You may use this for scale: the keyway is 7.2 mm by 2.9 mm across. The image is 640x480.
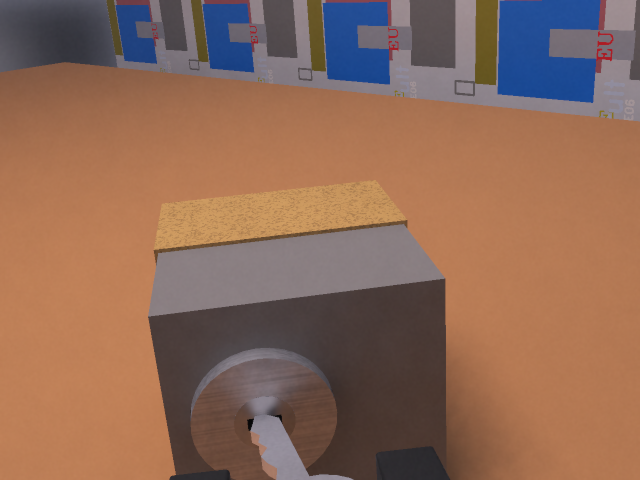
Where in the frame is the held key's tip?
[260, 421]
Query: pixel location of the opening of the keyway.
[265, 422]
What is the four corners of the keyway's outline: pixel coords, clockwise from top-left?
[247, 419], [281, 414], [282, 426], [248, 431]
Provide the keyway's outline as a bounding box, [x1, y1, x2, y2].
[247, 414, 282, 431]
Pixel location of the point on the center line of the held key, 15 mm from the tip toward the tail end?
[276, 456]
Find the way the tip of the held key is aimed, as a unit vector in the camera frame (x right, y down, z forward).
[-0.28, -0.21, 0.94]
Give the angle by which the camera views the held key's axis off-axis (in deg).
28.5
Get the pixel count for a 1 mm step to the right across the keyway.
4.8
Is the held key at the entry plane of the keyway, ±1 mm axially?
yes
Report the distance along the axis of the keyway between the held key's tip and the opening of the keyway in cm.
0.05 cm
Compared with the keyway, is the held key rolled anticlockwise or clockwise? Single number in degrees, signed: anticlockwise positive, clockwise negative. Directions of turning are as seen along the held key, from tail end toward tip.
0.2
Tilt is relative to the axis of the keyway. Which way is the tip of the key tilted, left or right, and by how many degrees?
Left, 8.5 degrees
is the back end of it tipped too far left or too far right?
right
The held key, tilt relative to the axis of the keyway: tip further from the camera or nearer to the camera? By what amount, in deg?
7.7 degrees further
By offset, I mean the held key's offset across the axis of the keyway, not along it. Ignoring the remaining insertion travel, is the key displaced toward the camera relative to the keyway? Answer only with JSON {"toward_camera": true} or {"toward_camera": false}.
{"toward_camera": true}
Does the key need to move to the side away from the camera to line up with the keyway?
Yes
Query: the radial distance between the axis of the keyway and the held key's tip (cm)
0.13
